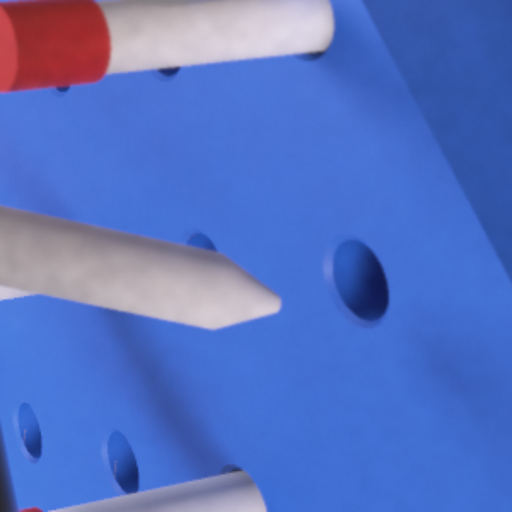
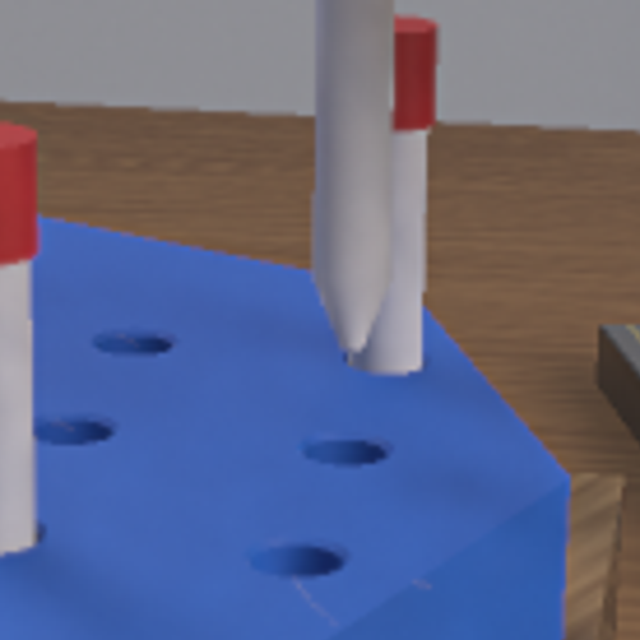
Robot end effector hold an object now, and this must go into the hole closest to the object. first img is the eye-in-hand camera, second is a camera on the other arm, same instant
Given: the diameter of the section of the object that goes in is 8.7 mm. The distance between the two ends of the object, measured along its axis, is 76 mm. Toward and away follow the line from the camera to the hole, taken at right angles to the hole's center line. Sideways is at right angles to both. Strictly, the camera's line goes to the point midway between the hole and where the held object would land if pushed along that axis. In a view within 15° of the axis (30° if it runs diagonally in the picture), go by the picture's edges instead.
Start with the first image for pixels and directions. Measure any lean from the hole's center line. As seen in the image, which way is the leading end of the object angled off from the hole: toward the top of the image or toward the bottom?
bottom

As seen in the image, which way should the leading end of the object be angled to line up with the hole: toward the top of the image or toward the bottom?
top

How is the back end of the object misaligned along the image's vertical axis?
Tilted up

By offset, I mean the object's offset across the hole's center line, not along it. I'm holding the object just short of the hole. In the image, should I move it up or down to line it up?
up

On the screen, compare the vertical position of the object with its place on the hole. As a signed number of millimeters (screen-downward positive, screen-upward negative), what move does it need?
-0.9 mm
